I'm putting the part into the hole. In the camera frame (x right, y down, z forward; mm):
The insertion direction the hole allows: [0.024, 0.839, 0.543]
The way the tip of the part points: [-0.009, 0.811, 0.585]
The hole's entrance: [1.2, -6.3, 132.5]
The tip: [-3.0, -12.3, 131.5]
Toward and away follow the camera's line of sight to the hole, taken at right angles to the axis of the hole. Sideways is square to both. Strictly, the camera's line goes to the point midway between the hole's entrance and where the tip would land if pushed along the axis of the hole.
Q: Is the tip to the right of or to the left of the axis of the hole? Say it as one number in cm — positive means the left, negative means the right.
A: 0.40

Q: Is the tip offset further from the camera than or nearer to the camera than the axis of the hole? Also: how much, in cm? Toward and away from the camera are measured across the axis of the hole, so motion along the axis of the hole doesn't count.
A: further, 0.25 cm

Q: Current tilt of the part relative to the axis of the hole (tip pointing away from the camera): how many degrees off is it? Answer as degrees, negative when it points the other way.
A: 3

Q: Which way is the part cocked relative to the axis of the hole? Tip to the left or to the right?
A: left
